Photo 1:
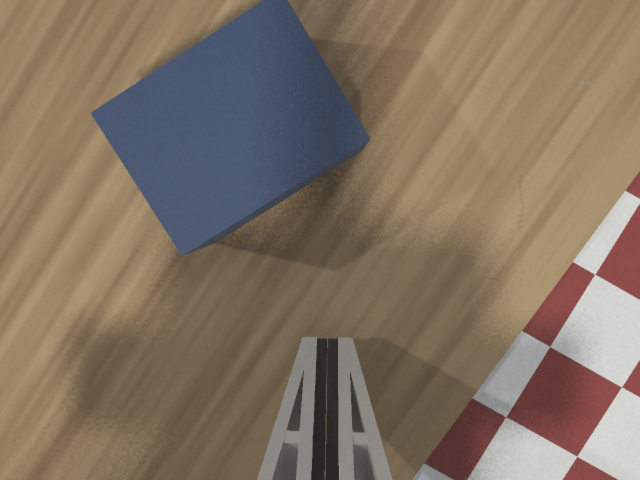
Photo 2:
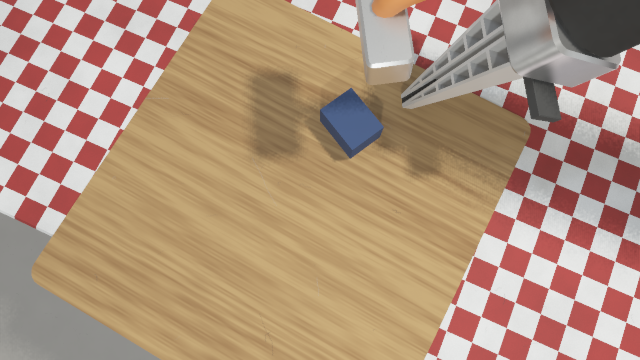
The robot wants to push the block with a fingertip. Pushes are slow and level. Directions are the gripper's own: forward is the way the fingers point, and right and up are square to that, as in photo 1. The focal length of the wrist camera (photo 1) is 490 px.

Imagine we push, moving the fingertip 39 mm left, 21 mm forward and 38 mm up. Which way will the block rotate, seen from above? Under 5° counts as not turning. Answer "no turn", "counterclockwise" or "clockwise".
clockwise

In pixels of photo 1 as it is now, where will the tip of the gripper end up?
(151, 152)
